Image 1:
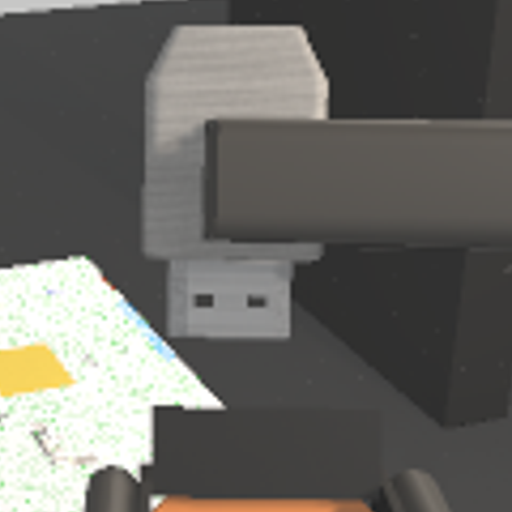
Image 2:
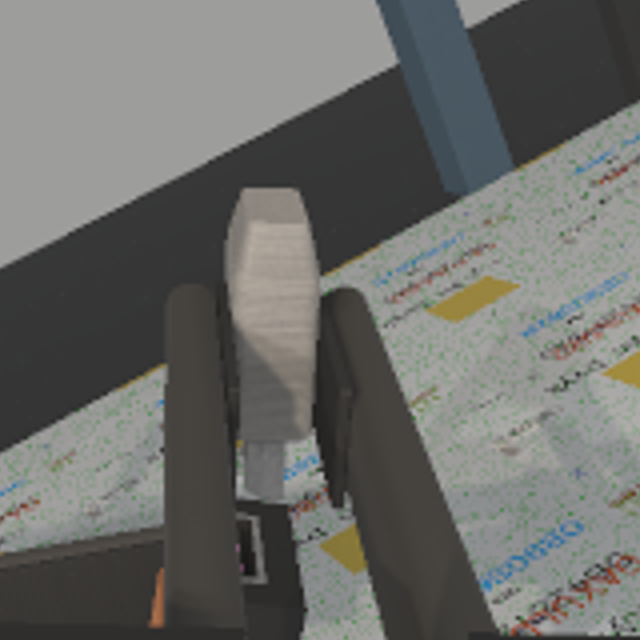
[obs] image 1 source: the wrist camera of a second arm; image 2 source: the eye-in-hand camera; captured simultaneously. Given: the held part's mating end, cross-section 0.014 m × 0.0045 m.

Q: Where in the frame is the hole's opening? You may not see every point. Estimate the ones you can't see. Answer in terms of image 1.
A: (261, 410)
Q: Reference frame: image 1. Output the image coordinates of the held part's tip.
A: (228, 337)
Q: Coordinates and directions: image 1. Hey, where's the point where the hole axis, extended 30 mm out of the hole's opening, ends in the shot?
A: (265, 148)
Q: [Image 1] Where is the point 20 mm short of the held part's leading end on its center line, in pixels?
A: (233, 162)
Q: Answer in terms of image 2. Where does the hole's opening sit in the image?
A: (235, 545)
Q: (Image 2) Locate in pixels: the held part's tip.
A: (260, 473)
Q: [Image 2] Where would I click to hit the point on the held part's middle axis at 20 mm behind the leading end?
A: (268, 323)
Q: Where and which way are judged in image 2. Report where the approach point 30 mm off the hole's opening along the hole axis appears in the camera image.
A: (276, 321)
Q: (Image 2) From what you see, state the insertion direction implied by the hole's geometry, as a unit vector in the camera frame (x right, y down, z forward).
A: [-0.14, 0.94, 0.32]
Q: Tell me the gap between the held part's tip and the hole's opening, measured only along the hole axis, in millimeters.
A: 8
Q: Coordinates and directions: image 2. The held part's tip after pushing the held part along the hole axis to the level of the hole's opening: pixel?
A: (249, 532)
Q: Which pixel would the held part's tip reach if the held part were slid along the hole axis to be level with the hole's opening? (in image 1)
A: (227, 410)
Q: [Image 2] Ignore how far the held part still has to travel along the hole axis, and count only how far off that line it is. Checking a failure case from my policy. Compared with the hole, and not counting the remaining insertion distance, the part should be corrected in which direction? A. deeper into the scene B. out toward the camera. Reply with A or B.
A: B
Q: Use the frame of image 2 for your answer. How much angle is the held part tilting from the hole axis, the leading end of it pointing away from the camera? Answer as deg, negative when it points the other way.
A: 1.4
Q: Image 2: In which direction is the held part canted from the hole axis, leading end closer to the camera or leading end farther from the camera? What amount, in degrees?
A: 1.4° farther
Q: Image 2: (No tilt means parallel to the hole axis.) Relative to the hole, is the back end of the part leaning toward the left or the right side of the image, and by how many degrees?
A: Toward the left side, 6.9 degrees
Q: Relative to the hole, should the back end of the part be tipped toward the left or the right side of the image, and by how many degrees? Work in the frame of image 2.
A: Toward the right side, 6.9 degrees
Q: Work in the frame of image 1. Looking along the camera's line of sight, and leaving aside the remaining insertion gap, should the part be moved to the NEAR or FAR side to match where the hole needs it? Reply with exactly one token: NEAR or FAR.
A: NEAR
